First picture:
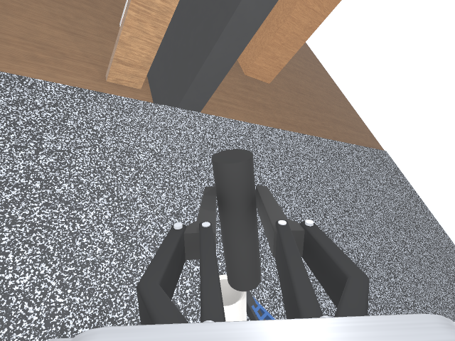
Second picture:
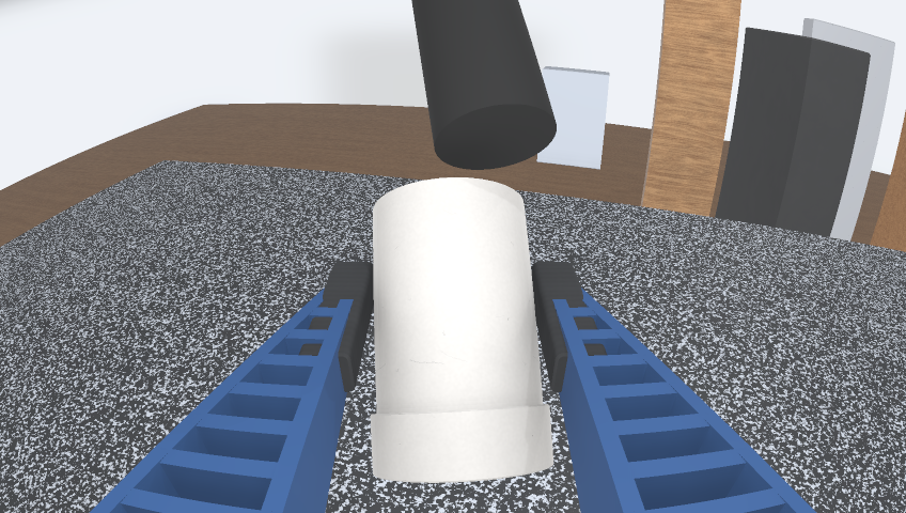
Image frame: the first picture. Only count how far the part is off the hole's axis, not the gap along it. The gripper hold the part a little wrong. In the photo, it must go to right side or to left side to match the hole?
Left side
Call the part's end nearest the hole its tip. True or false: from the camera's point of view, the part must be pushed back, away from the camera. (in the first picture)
False
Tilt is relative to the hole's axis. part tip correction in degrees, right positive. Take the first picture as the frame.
-4
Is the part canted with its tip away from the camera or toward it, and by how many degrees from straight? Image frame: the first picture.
Tip away from the camera, 4°
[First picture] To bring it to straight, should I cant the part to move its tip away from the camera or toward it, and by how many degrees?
Tip toward the camera, 4°
